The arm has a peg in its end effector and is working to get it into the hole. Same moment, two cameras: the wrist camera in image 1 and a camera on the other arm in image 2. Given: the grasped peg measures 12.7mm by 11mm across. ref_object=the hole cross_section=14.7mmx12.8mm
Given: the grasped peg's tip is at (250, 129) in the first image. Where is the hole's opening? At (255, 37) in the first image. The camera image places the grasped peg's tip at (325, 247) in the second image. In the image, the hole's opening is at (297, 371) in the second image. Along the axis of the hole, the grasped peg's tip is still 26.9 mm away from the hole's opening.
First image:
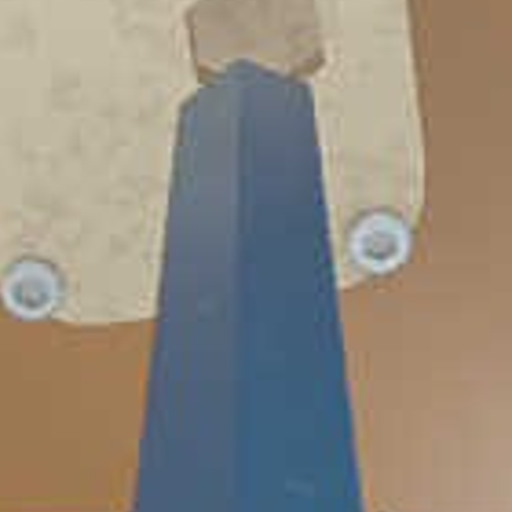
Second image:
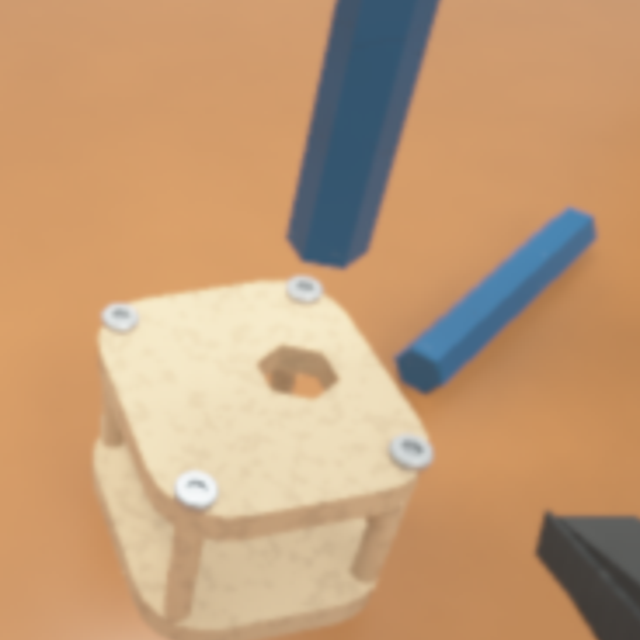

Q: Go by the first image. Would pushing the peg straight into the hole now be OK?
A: Yes. It's lined up and straight, so slide it straight in.
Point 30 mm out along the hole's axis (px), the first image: (255, 139)
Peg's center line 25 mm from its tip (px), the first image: (251, 245)
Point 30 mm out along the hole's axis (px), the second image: (332, 230)
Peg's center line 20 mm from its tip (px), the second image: (354, 133)
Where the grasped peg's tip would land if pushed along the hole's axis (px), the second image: (295, 372)
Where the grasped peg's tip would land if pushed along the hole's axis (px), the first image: (251, 39)

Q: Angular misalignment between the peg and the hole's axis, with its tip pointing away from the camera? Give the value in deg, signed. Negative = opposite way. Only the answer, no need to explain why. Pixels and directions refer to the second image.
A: 0
